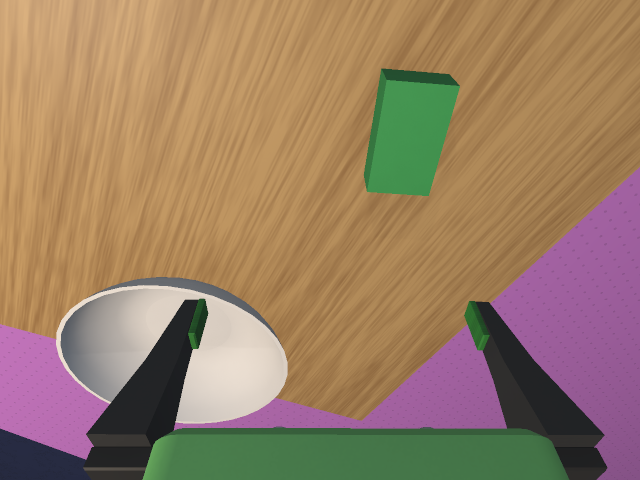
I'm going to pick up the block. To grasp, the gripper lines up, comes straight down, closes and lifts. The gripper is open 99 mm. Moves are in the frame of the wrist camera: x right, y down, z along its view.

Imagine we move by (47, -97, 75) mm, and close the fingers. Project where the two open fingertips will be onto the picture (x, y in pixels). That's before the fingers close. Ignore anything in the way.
(326, 112) and (500, 115)

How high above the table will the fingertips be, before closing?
8 mm

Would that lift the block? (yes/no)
yes

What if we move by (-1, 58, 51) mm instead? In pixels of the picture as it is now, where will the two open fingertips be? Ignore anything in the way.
(233, 404) and (429, 405)

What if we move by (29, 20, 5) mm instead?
(285, 354) and (535, 356)

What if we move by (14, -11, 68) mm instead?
(267, 264) and (447, 266)

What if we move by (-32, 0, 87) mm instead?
(194, 282) and (360, 284)
